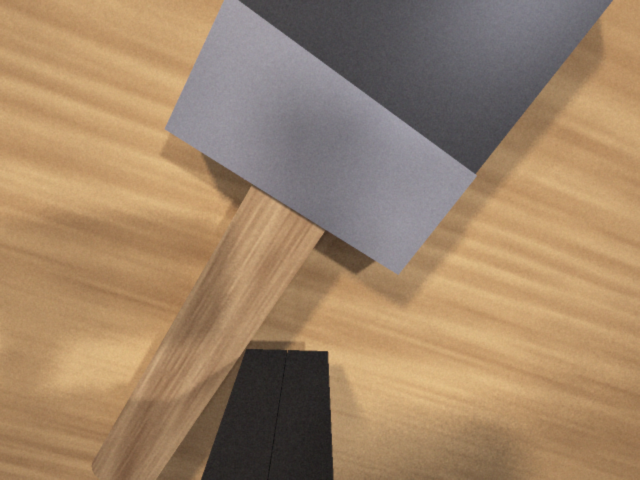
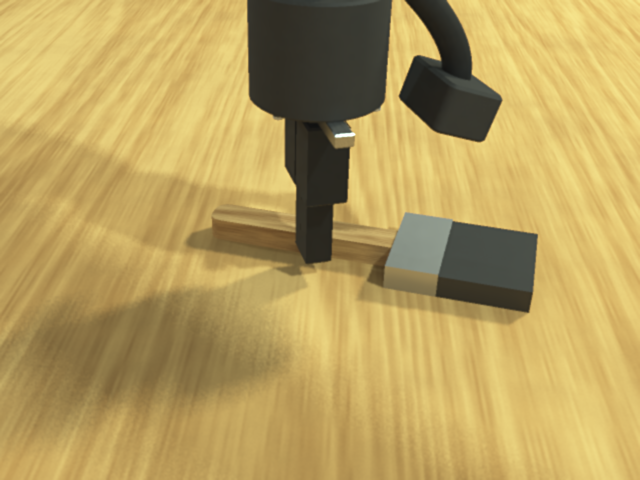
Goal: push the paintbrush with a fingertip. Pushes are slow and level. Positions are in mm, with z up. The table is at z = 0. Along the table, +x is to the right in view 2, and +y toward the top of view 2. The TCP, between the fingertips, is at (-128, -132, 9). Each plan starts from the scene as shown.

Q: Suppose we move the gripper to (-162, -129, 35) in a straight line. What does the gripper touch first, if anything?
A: Nothing

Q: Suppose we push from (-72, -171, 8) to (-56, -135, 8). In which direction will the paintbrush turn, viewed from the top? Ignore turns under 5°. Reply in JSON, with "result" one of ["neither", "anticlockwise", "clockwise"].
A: {"result": "anticlockwise"}

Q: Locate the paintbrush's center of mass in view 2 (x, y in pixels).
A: (404, 250)

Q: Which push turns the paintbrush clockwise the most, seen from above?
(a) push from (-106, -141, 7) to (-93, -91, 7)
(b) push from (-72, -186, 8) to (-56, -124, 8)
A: (a)

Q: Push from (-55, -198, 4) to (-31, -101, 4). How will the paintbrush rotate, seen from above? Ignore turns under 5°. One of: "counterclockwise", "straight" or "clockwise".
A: counterclockwise

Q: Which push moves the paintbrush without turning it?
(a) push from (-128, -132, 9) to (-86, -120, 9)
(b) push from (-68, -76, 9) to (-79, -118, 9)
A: (b)

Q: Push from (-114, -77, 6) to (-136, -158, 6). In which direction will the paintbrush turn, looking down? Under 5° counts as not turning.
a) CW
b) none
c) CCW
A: c

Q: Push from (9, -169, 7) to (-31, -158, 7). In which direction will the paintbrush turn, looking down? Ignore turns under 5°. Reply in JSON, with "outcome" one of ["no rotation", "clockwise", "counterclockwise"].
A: {"outcome": "no rotation"}

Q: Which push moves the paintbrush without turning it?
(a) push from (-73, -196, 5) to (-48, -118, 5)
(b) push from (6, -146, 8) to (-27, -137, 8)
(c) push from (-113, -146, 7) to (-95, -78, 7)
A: (b)

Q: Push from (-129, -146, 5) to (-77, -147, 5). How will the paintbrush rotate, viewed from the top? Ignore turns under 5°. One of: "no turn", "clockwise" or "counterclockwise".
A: counterclockwise
